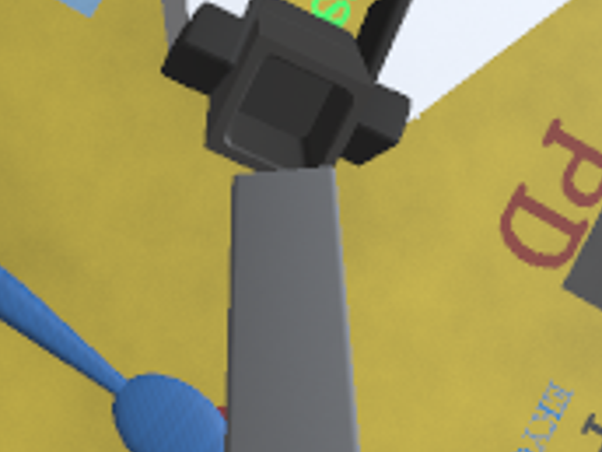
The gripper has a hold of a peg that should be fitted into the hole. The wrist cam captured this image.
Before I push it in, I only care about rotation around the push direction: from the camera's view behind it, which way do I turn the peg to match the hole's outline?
Clockwise

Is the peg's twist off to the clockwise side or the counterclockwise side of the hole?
counterclockwise

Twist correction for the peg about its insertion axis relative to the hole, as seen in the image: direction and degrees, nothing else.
clockwise 31.3°

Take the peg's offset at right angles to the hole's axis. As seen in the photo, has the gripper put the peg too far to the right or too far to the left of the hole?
It has put it too far to the left.

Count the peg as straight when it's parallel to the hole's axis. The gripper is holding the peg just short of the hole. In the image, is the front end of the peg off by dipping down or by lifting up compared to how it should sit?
up

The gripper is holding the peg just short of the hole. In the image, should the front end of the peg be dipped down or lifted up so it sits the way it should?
down

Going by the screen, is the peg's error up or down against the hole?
The error is down on the screen.

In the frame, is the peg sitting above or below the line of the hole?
Below
